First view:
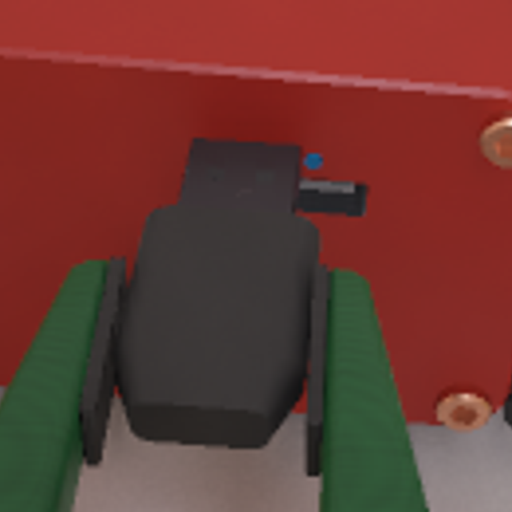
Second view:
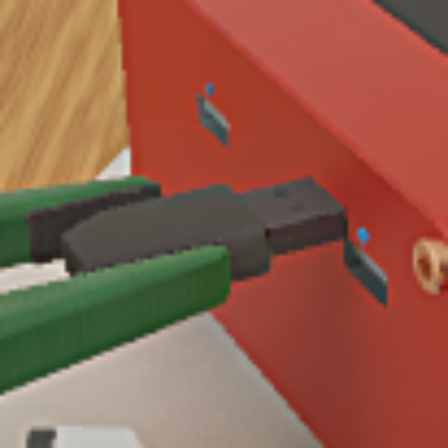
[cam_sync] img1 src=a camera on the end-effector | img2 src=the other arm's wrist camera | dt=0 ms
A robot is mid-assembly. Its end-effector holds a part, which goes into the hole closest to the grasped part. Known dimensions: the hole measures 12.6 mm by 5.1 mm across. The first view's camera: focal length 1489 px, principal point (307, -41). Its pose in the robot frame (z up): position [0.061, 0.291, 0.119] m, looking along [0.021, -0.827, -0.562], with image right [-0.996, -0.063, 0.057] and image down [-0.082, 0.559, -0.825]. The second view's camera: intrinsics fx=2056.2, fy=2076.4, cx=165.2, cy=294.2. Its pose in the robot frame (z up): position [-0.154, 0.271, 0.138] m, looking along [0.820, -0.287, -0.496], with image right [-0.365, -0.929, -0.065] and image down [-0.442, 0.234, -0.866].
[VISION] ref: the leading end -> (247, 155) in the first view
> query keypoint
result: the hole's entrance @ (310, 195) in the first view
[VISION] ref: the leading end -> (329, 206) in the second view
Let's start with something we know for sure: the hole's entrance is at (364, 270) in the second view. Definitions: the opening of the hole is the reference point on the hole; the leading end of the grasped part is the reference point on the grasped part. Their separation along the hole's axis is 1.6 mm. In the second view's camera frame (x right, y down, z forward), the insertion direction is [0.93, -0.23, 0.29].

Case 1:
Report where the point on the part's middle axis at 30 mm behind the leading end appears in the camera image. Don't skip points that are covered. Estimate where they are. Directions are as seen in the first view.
(208, 373)
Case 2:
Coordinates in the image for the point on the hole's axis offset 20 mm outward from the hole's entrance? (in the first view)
(298, 331)
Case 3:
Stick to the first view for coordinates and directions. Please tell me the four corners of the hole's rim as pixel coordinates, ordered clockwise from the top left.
(255, 173), (368, 183), (364, 217), (253, 207)
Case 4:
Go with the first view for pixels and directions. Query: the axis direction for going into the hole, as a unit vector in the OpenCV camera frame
[0.06, -0.56, 0.83]
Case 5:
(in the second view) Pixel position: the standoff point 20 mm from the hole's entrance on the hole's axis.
(226, 306)
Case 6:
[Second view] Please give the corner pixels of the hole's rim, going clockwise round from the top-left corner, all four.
(343, 233), (386, 274), (386, 309), (344, 267)
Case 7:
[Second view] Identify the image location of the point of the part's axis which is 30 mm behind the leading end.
(118, 258)
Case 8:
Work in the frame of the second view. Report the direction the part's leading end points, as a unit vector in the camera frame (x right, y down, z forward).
[0.94, -0.23, 0.26]
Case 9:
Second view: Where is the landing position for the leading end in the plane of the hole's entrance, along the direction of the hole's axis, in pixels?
(340, 203)
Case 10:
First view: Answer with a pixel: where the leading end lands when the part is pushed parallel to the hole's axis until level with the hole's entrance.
(248, 145)
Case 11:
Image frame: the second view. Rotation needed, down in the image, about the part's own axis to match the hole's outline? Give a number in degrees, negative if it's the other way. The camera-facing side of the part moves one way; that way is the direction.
3
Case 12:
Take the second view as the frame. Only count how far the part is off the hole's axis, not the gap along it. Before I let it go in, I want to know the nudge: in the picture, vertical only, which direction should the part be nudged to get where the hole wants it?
Down
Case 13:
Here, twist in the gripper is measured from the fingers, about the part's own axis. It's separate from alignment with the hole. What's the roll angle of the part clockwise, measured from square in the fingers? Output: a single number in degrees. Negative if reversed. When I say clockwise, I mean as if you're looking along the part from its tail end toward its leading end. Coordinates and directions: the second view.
0
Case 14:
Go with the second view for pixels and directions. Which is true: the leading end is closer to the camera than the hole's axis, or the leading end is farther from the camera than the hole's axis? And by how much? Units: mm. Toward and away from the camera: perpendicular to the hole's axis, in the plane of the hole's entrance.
Farther, 2.8 mm
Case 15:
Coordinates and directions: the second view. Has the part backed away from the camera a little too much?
Yes
